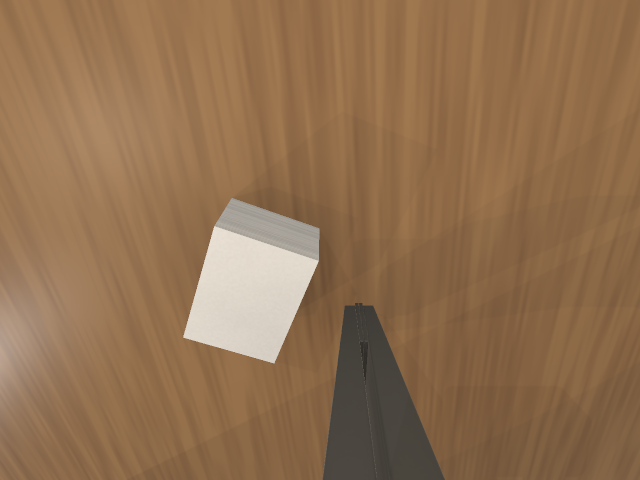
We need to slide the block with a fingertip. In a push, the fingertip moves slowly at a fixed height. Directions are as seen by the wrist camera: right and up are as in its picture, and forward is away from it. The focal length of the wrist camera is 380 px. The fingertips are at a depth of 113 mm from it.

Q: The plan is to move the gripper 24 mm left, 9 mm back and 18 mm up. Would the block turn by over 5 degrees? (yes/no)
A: yes
